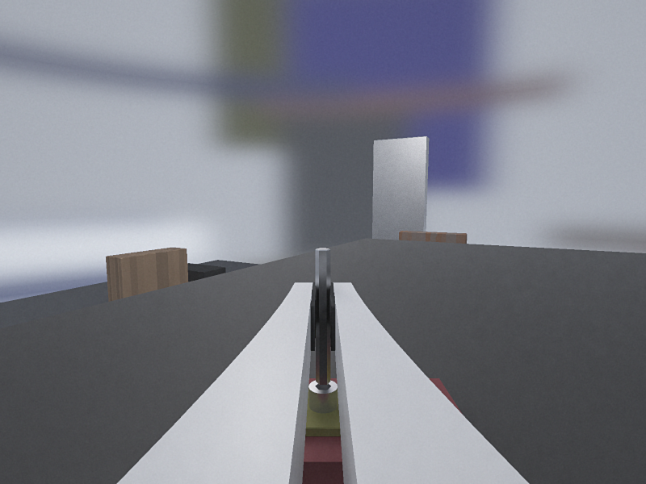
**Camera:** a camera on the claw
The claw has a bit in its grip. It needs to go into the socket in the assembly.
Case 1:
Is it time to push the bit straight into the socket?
Yes. It's lined up and straight, so slide it straight in.
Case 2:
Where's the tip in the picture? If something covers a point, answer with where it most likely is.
[323, 382]
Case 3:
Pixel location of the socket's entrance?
[323, 386]
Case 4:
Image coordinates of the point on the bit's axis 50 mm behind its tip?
[322, 255]
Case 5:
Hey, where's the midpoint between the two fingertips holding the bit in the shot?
[322, 300]
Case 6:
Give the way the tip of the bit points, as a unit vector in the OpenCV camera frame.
[0.00, 0.99, 0.12]
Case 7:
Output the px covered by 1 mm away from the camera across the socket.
1.3
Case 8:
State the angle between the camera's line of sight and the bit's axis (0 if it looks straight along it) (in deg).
62.4°
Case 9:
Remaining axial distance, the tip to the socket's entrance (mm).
2 mm
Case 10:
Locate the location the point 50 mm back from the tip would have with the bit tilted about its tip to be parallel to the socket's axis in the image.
[323, 255]
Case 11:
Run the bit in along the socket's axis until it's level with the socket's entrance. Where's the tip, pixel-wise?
[323, 386]
